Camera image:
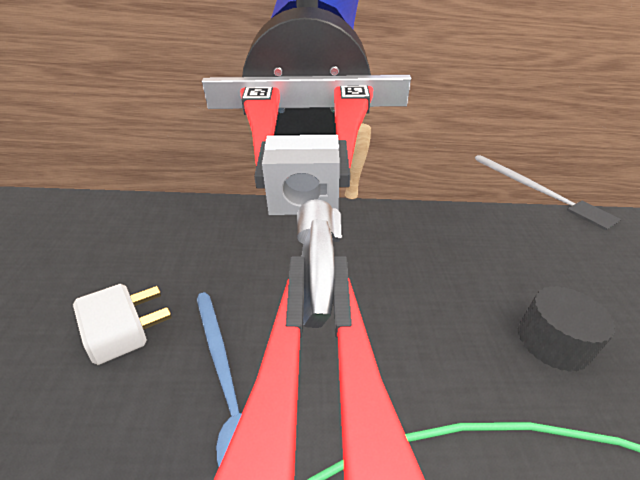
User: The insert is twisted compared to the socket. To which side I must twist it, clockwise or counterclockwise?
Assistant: Counterclockwise

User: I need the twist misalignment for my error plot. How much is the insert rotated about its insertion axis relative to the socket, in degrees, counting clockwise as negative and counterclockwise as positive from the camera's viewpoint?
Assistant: -14°

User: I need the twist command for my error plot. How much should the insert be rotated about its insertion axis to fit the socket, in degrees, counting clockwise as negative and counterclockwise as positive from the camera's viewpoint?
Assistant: 14°

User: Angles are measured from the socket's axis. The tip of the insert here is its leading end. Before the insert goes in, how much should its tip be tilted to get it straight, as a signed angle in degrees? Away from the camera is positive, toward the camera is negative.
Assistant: +17°

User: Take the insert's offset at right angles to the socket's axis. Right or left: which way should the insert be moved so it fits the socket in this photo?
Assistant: left

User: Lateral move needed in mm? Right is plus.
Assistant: -6 mm

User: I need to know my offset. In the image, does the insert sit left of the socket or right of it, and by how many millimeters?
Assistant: Right of it, 6 mm
